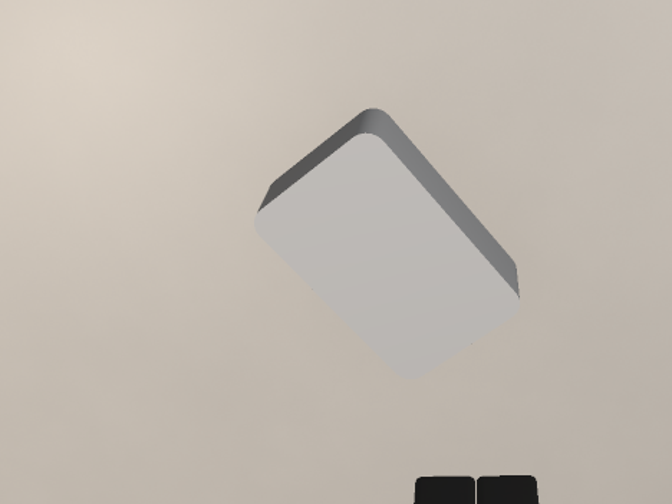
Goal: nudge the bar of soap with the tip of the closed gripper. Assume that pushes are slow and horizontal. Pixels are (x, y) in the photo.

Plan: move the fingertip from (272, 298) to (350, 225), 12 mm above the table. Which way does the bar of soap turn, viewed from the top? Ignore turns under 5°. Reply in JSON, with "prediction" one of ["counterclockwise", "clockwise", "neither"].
{"prediction": "clockwise"}
